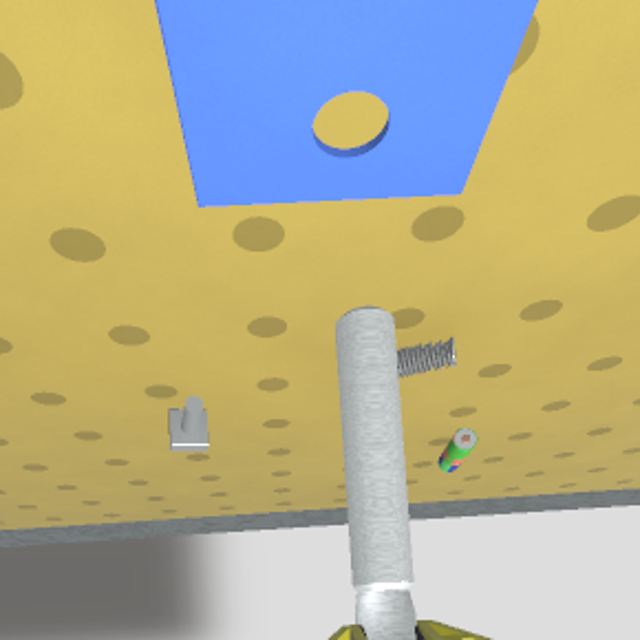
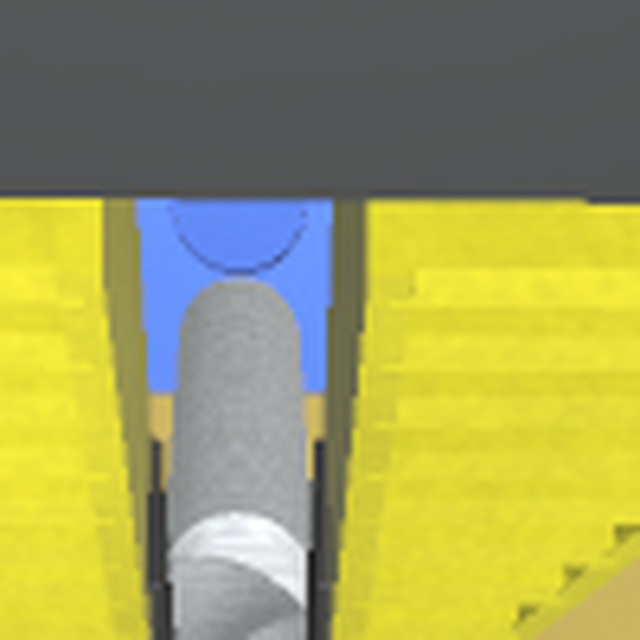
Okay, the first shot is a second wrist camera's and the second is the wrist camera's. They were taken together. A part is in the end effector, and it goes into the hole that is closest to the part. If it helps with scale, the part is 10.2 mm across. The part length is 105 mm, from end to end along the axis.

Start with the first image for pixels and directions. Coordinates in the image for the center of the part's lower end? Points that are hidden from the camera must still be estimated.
[363, 319]

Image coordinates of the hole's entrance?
[350, 126]

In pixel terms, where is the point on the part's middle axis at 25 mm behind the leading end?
[374, 461]

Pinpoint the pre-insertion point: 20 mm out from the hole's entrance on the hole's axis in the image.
[359, 237]

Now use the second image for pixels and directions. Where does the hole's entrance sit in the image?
[238, 198]

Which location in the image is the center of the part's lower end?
[239, 340]

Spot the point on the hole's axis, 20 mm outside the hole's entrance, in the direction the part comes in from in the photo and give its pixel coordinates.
[239, 267]

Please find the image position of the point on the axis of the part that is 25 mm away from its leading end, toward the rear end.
[238, 460]

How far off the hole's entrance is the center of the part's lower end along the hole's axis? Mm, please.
34 mm

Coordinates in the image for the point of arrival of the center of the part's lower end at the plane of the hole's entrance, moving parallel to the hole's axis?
[238, 214]

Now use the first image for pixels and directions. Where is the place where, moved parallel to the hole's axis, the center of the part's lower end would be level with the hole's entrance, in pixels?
[349, 133]

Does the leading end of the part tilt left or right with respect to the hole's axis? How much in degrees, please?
0 degrees

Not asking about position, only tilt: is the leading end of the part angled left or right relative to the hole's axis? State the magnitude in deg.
0 degrees

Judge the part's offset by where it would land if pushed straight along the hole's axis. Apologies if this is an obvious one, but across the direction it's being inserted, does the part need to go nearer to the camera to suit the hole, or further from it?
nearer

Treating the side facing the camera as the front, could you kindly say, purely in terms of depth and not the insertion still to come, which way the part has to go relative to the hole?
Toward the front
